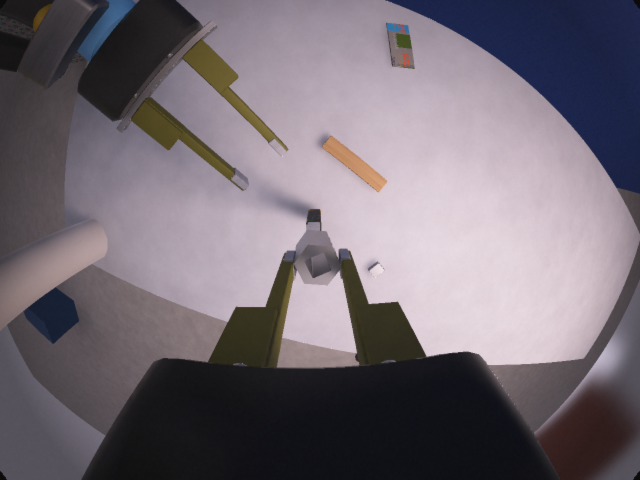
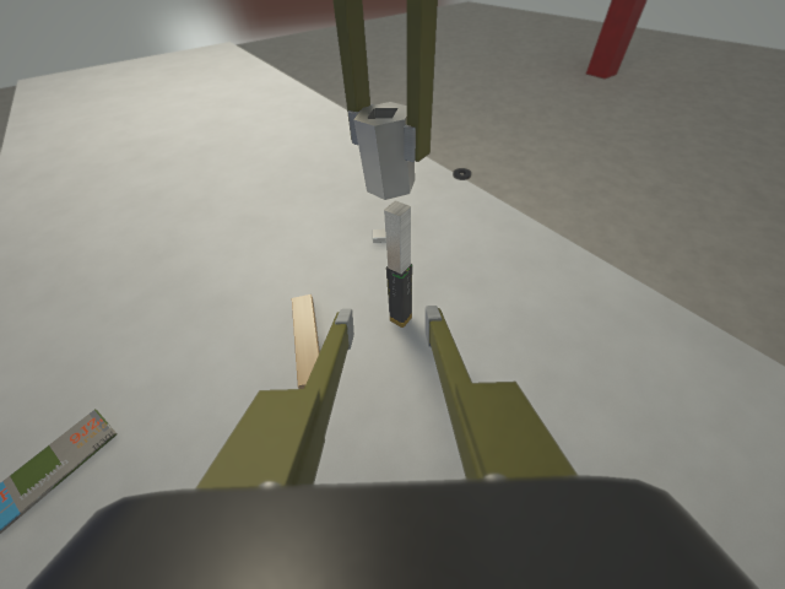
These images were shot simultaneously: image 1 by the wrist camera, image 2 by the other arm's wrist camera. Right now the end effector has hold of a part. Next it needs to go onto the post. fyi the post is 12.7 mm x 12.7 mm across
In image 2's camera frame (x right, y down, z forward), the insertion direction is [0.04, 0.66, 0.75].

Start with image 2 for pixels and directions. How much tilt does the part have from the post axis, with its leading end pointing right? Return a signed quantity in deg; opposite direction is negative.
4
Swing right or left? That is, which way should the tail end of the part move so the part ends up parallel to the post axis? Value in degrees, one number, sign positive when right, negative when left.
4
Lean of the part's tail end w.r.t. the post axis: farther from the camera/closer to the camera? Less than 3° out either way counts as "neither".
neither
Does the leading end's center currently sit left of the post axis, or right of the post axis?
Left
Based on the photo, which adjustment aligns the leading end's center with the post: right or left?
Right
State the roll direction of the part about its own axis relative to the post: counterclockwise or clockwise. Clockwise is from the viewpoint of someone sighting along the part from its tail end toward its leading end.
Counterclockwise
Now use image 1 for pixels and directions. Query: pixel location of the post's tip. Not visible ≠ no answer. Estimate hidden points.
(313, 243)
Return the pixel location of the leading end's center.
(315, 246)
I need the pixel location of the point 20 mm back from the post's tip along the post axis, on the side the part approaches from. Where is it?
(312, 251)
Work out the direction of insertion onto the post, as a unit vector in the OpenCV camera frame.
[-0.01, -0.30, 0.95]
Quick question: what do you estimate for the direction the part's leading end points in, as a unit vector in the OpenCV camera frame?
[-0.06, -0.26, 0.96]
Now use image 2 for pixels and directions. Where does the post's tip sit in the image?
(397, 208)
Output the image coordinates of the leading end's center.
(391, 186)
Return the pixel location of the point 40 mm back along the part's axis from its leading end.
(382, 113)
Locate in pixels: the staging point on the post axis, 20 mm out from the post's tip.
(396, 178)
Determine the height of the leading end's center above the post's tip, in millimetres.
15.8 mm
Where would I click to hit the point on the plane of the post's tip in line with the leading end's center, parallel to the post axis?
(392, 209)
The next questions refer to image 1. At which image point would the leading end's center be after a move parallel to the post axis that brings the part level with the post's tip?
(315, 240)
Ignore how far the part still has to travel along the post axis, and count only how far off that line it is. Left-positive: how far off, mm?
-2.0 mm
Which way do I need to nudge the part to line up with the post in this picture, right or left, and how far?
Left, 2.0 mm
